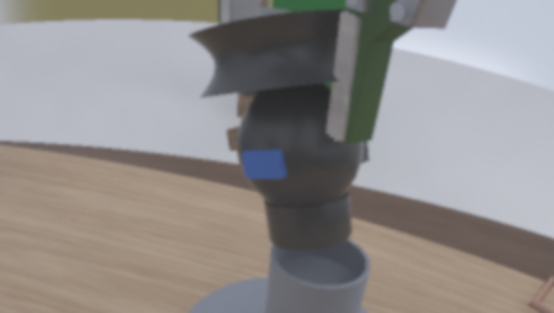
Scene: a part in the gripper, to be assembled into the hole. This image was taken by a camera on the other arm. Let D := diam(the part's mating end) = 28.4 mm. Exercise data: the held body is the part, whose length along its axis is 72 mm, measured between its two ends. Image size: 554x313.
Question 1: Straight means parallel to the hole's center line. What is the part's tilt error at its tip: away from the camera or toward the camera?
The tip is off by 15° toward the camera.
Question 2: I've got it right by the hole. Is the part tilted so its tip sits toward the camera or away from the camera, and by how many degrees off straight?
Tip toward the camera, 15°
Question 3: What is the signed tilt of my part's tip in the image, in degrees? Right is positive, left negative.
14°
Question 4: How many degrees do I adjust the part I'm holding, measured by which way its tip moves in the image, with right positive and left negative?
-14°
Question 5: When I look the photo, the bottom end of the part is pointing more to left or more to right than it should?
right
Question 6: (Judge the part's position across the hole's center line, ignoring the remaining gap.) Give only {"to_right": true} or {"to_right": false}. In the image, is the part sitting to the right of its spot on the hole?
{"to_right": false}
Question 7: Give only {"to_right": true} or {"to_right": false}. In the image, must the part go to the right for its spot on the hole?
{"to_right": true}
